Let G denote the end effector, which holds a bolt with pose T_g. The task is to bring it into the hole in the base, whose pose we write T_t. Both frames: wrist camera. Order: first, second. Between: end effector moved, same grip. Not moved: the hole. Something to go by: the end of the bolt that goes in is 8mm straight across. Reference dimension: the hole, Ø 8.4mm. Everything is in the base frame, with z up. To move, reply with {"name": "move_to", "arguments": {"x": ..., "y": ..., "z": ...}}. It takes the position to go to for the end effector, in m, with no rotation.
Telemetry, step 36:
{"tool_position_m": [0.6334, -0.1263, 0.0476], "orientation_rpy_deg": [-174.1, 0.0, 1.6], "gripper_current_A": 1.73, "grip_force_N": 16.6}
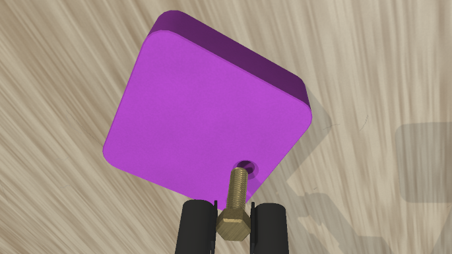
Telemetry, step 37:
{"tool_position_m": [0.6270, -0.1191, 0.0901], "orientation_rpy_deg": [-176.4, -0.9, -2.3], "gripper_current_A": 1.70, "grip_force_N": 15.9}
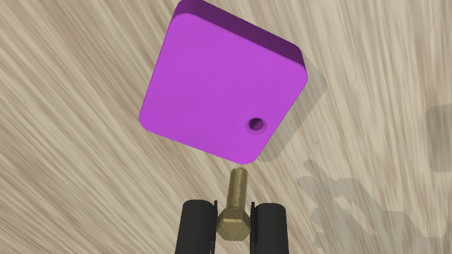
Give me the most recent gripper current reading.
1.70 A
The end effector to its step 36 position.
{"name": "move_to", "arguments": {"x": 0.6334, "y": -0.1263, "z": 0.0476}}
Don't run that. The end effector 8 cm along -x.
{"name": "move_to", "arguments": {"x": 0.5470, "y": -0.1191, "z": 0.0901}}
